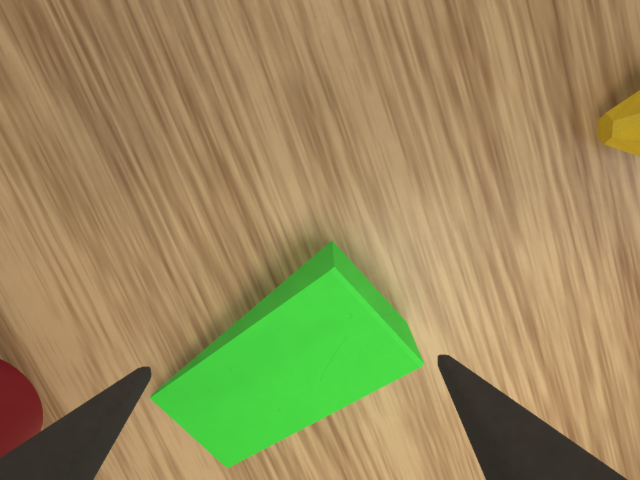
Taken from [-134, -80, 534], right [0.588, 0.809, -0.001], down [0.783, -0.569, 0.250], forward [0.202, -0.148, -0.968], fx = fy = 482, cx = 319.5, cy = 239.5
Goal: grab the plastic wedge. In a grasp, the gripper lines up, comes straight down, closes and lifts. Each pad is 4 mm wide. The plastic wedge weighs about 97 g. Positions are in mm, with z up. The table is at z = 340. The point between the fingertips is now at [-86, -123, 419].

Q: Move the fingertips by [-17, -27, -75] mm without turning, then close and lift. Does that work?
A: No

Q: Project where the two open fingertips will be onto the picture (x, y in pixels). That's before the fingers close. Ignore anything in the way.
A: [135, 284] and [317, 276]

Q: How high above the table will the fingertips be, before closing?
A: 4 mm
